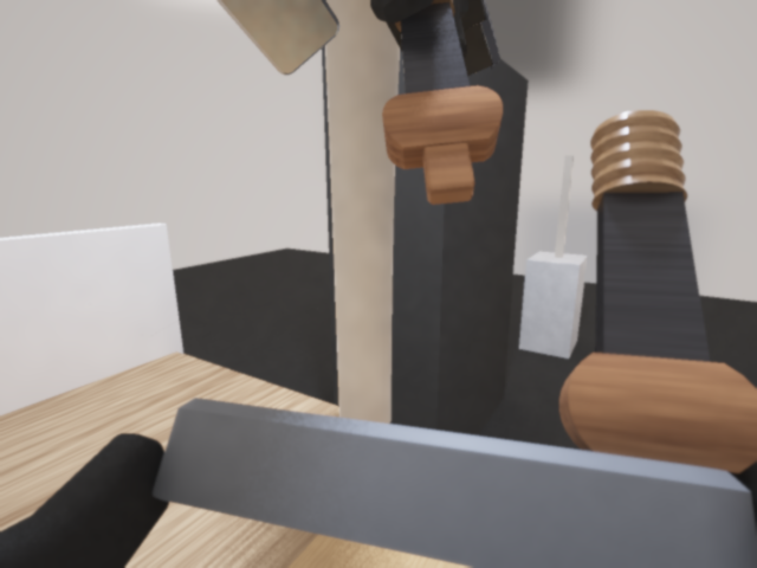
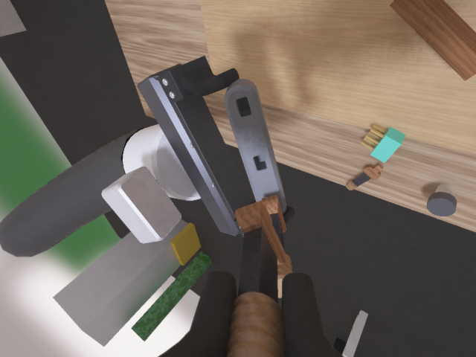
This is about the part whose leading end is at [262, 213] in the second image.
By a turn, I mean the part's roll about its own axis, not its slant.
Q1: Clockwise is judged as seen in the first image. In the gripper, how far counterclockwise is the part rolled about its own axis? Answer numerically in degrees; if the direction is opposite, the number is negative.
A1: -22

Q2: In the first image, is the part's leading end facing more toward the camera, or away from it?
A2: Toward
